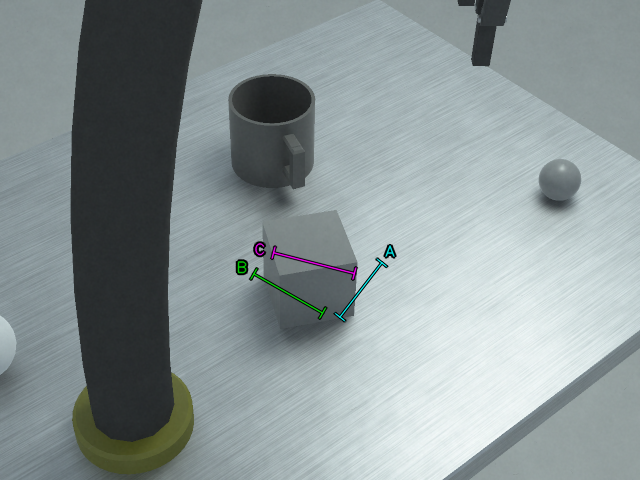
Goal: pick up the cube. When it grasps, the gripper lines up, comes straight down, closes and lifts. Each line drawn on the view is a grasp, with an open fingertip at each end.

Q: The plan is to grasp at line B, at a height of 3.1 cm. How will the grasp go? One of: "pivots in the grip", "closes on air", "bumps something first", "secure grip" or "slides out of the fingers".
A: slides out of the fingers
